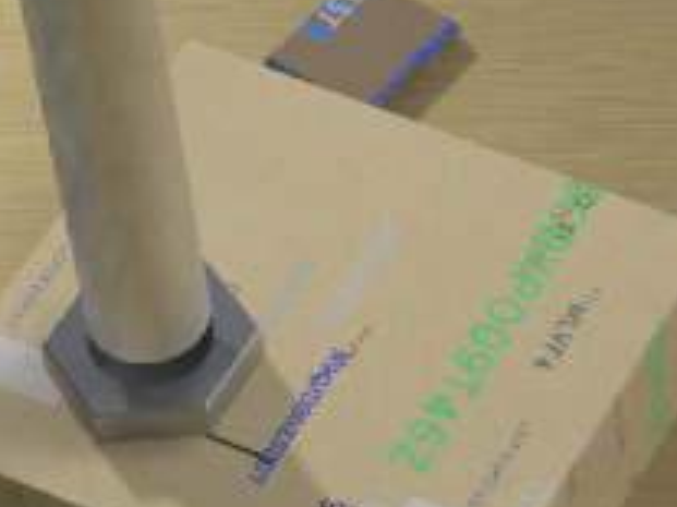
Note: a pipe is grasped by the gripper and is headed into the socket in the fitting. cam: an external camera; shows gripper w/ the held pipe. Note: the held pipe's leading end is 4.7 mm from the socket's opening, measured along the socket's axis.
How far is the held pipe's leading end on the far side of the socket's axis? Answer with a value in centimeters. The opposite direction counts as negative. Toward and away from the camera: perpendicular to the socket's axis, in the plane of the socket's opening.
0.00
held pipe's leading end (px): (148, 314)
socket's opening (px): (150, 335)
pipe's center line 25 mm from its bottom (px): (126, 197)
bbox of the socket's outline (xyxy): [87, 285, 214, 386]
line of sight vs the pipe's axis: 39 degrees
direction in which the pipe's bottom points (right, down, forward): [0.02, 0.63, 0.77]
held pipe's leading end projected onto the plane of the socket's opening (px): (152, 335)
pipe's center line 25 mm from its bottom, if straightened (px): (126, 197)
